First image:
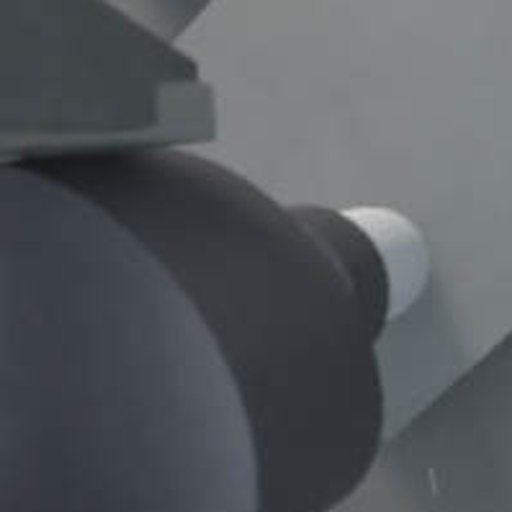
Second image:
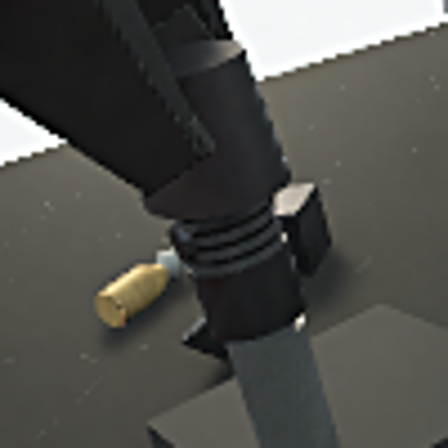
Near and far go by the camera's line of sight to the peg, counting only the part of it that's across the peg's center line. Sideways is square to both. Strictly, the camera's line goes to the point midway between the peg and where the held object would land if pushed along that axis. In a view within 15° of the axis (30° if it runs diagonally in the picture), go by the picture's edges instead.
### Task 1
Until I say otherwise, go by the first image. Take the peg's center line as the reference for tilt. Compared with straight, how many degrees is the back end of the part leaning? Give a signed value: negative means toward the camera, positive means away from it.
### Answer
+2.1°
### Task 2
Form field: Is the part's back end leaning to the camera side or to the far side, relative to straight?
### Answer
The back end leans 2.1° to the far side.
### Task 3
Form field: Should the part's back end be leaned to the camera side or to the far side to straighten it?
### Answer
The back end should be leaned 2.1° to the camera side.
